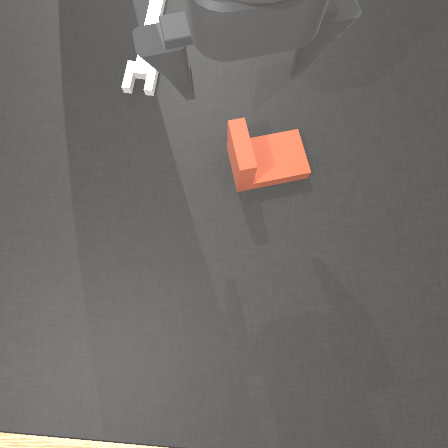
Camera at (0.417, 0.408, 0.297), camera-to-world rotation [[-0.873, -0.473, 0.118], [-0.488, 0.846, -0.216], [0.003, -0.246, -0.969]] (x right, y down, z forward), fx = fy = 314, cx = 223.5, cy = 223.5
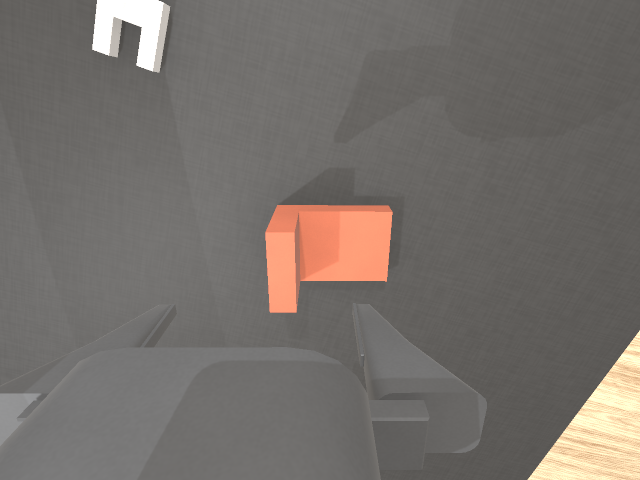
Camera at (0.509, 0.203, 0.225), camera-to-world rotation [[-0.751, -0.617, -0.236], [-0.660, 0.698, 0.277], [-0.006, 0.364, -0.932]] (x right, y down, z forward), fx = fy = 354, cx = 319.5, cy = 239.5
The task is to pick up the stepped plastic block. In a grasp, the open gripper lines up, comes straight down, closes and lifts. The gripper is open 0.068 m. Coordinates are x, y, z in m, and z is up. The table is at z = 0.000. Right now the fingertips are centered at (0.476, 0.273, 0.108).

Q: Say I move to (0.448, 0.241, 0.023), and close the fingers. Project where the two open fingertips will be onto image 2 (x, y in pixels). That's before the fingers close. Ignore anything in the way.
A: (299, 224) and (412, 224)

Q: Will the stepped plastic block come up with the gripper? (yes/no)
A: no

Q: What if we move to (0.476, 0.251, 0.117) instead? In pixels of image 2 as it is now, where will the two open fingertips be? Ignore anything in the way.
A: (201, 281) and (398, 280)

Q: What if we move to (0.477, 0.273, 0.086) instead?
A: (193, 281) and (347, 280)

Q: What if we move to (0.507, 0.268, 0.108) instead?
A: (111, 250) and (299, 249)

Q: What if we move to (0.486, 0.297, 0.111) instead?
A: (117, 338) and (292, 337)
